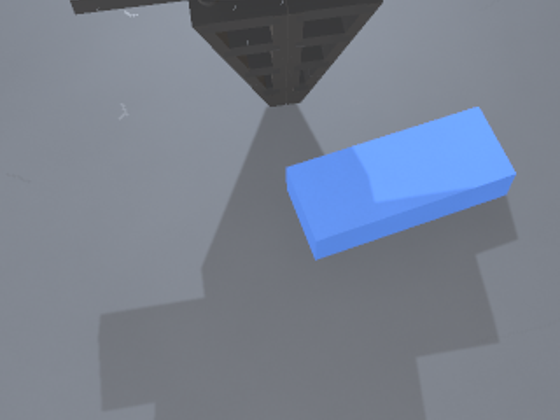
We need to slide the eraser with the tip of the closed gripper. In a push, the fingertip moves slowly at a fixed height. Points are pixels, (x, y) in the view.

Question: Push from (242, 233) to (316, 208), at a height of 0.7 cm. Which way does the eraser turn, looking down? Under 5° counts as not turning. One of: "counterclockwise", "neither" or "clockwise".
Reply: neither
